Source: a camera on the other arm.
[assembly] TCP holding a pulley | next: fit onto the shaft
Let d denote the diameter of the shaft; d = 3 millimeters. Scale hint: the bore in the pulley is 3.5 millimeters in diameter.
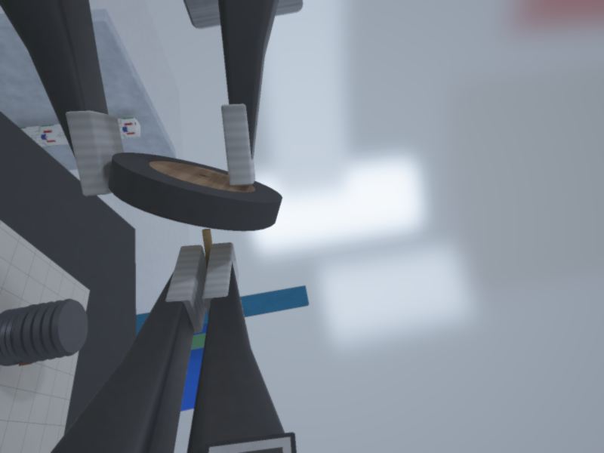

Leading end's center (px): (199, 202)
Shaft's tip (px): (206, 229)
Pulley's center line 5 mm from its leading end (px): (202, 188)
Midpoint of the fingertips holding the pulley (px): (177, 187)
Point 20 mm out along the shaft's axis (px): (198, 173)
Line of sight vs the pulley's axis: 76 degrees
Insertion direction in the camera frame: [0.05, 0.96, 0.26]
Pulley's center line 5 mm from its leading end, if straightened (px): (197, 188)
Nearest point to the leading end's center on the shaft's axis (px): (202, 202)
